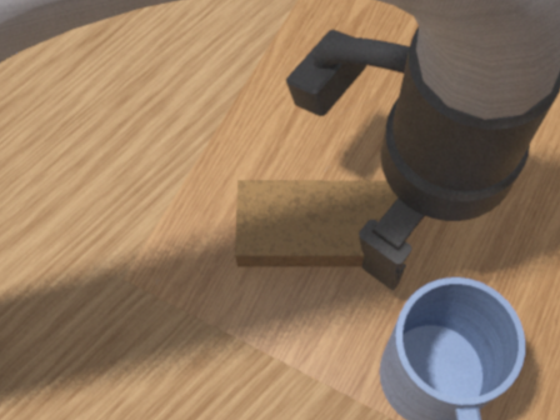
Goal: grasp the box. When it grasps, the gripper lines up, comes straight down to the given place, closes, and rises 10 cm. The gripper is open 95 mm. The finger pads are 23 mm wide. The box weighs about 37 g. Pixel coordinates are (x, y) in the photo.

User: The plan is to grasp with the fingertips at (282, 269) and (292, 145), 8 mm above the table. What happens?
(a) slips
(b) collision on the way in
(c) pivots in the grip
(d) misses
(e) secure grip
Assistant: e
